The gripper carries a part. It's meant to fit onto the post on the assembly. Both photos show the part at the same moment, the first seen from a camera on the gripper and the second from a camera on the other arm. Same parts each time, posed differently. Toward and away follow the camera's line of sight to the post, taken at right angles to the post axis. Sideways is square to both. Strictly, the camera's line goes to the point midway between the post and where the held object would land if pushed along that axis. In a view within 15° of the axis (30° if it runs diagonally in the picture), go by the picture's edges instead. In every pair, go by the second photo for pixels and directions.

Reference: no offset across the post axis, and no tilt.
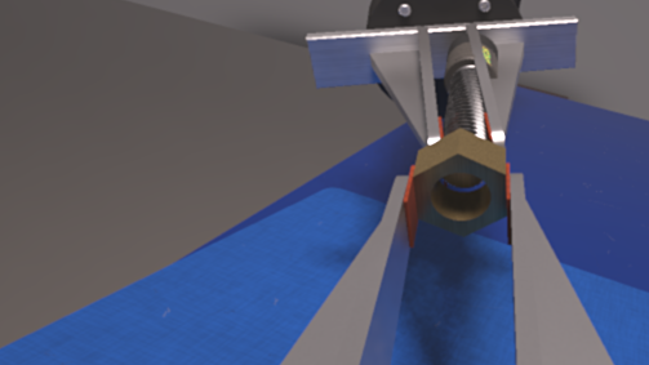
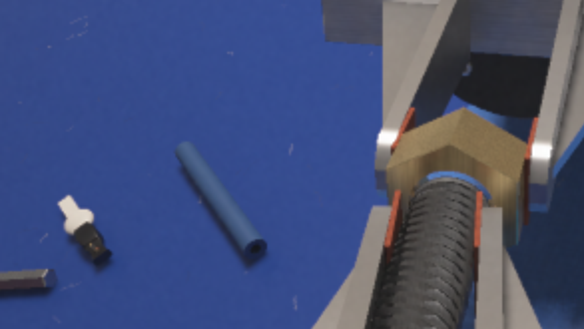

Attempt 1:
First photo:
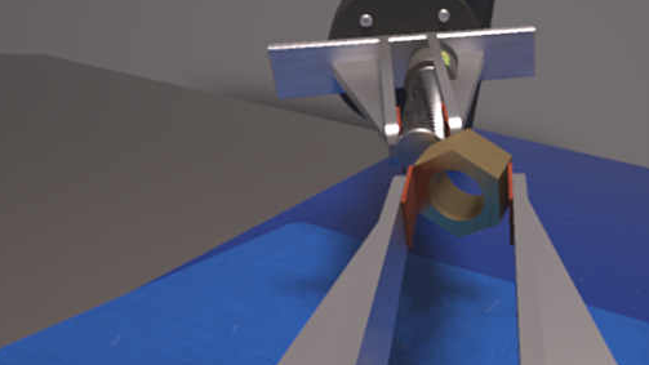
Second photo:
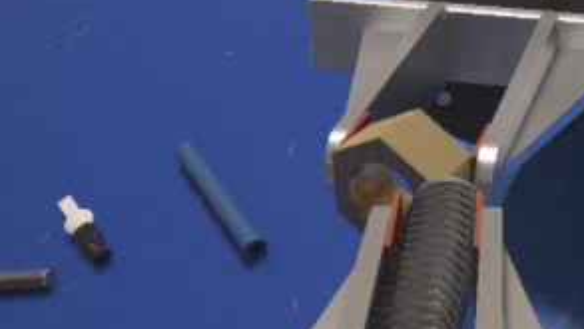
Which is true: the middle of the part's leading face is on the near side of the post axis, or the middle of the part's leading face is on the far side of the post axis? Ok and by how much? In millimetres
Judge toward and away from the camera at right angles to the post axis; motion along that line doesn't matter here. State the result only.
far side, 9 mm

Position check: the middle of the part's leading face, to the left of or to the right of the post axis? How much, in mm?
left, 13 mm

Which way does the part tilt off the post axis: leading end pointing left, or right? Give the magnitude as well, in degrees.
left, 20°
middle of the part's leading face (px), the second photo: (383, 199)

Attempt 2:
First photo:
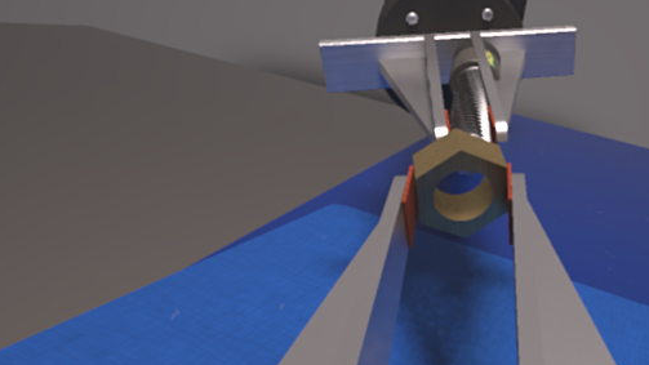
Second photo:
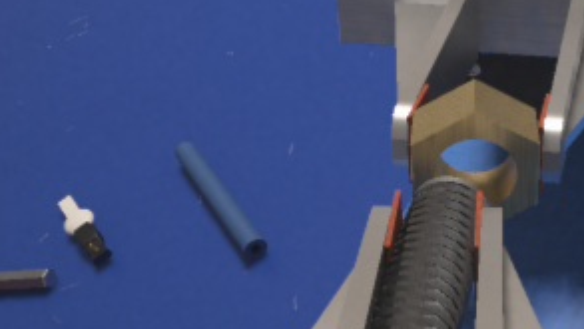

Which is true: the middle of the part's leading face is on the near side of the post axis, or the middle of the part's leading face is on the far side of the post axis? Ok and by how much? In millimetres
near side, 2 mm

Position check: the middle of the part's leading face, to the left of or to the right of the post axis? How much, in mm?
right, 2 mm

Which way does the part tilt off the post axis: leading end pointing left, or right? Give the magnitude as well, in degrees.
right, 10°
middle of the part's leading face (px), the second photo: (475, 175)

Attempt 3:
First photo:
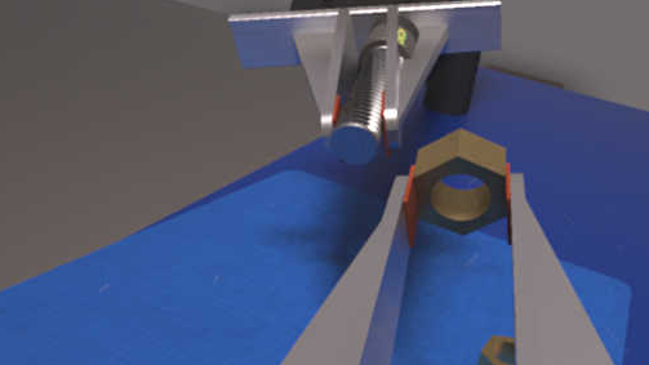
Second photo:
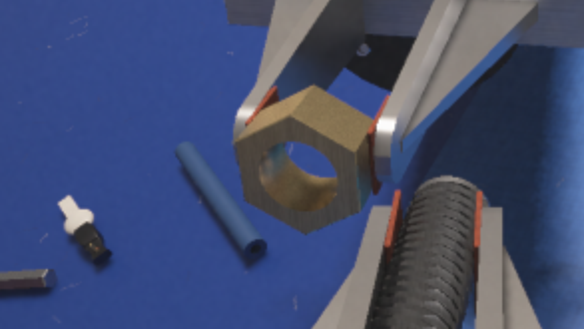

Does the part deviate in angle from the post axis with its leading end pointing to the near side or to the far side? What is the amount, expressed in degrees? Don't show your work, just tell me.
near side, 1°

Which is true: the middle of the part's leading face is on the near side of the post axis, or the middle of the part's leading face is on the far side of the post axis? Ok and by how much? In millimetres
far side, 17 mm

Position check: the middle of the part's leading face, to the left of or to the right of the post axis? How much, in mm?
left, 30 mm

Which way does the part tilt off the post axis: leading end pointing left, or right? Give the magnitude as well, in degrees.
left, 1°
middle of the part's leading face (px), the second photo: (298, 177)
